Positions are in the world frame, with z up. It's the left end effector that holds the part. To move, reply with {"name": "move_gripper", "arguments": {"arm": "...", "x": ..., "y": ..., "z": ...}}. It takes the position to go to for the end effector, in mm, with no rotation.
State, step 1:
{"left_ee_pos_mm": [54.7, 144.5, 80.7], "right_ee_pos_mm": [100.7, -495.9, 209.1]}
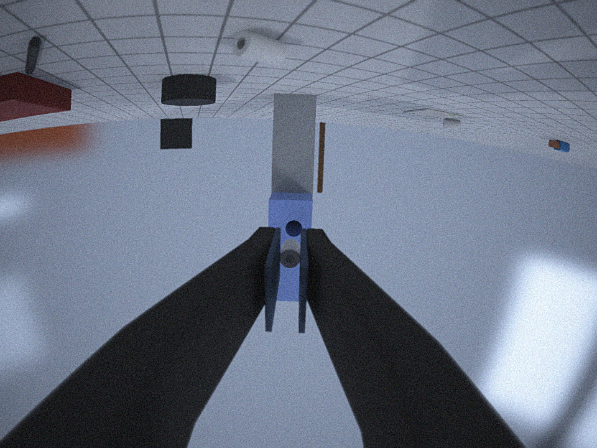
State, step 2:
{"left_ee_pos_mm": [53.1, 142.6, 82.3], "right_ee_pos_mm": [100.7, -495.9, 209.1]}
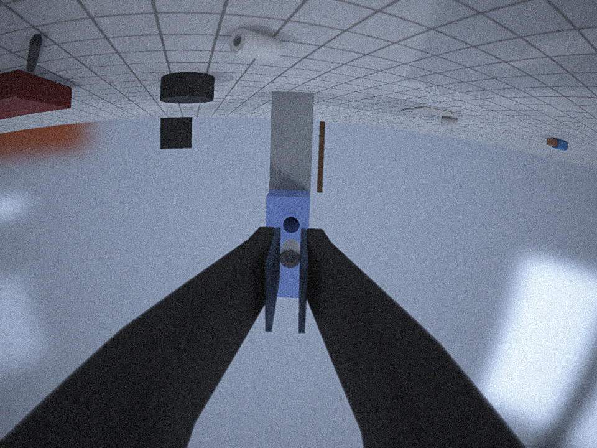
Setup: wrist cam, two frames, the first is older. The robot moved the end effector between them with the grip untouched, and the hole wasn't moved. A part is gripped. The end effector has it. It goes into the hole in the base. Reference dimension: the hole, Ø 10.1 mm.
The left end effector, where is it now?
[53.1, 142.6, 82.3]
